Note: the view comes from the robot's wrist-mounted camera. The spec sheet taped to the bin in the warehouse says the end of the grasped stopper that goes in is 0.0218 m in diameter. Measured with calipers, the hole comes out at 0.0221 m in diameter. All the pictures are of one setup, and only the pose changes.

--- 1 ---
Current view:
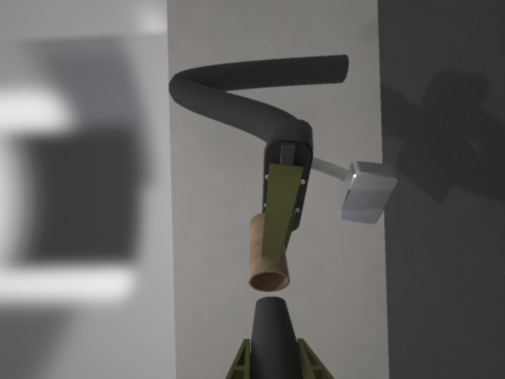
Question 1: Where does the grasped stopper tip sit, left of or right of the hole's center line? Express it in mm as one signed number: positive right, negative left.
0.0
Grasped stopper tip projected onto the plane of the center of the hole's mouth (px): (269, 282)
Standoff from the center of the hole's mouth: 11.7 mm

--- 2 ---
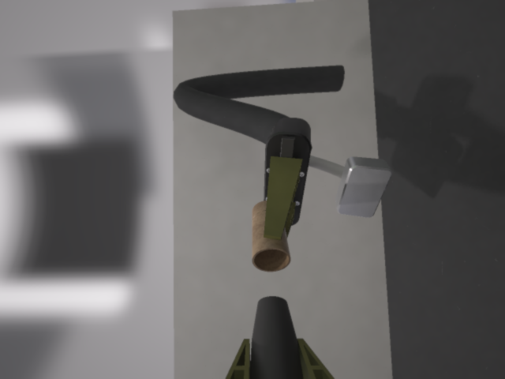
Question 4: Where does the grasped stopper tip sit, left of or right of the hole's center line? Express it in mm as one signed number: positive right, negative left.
-1.6
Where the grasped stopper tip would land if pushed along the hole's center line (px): (269, 265)
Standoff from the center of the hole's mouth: 23.7 mm
